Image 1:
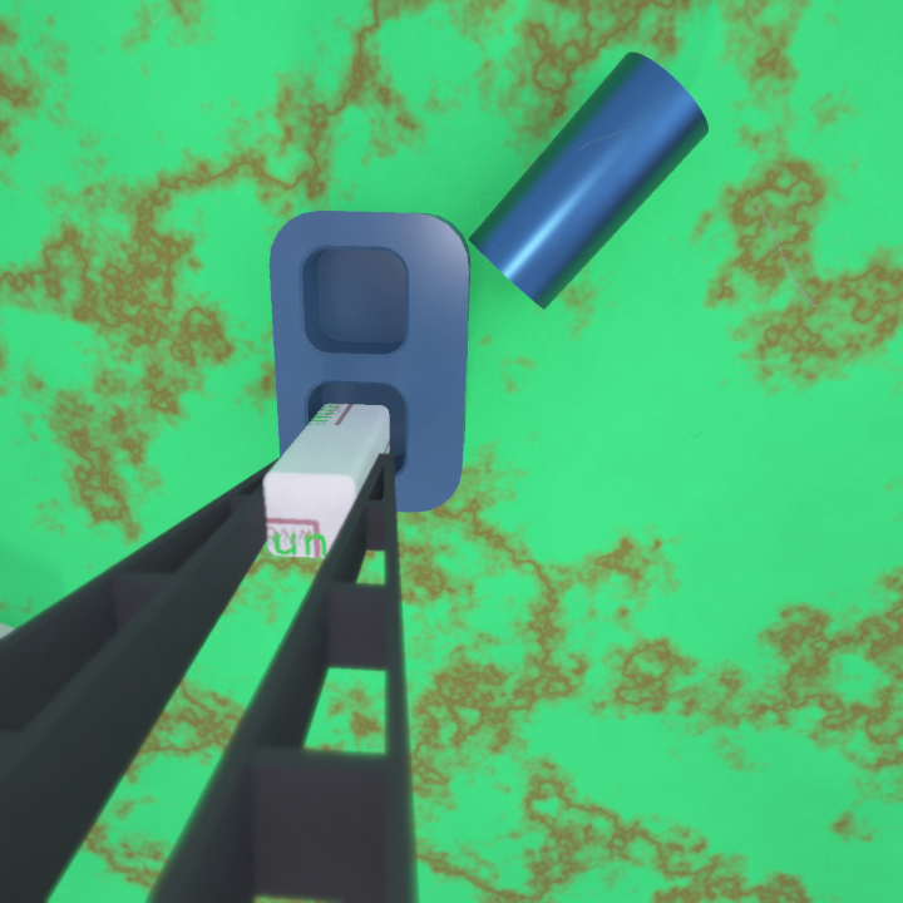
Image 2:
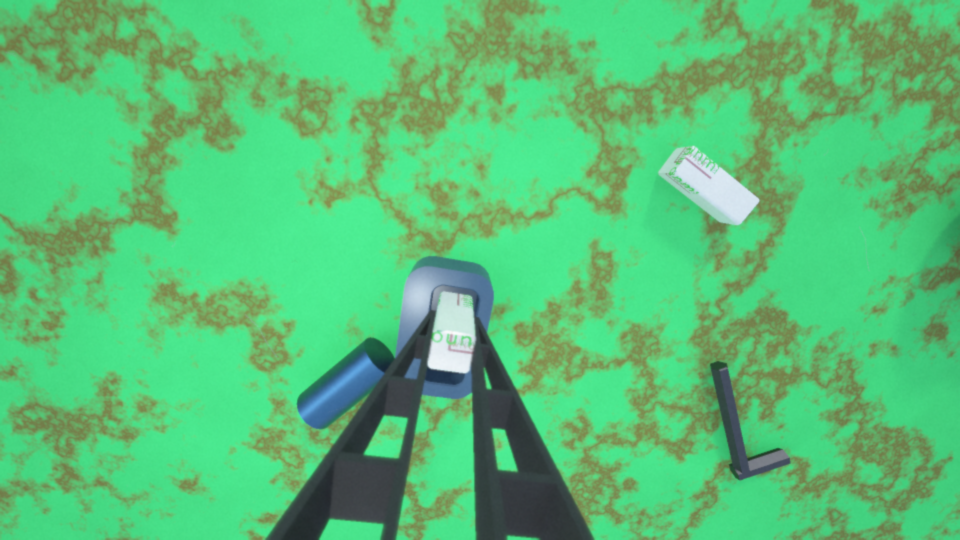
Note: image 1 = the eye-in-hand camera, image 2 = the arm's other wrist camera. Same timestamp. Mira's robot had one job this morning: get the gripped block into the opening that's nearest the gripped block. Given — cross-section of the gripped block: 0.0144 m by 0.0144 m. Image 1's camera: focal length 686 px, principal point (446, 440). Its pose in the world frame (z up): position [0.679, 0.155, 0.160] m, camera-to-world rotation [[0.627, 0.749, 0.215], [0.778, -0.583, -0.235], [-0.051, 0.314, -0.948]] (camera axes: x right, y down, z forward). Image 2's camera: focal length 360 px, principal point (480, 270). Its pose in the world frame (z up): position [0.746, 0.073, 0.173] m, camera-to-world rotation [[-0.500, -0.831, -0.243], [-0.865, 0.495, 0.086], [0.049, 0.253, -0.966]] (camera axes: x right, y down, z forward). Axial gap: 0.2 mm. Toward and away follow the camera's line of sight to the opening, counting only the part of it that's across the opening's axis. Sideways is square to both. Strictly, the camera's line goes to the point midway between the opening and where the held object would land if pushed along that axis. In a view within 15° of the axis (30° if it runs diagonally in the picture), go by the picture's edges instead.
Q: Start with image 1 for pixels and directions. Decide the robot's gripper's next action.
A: It's lined up and straight, so slide it straight in.
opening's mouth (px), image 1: (356, 432)
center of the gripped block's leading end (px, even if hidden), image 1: (355, 436)
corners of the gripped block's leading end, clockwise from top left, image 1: (323, 404), (387, 407), (387, 467), (325, 464)
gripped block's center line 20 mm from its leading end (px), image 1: (337, 469)
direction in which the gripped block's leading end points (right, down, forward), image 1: [0.05, -0.31, 0.95]
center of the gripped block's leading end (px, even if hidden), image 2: (454, 308)
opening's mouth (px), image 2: (453, 310)
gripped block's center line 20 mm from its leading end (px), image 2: (453, 326)
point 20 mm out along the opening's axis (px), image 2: (452, 328)
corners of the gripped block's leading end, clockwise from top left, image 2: (441, 291), (471, 296), (466, 324), (436, 320)
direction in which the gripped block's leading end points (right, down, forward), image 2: [-0.05, -0.25, 0.97]
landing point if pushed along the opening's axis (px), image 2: (454, 308)
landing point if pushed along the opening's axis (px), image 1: (356, 436)
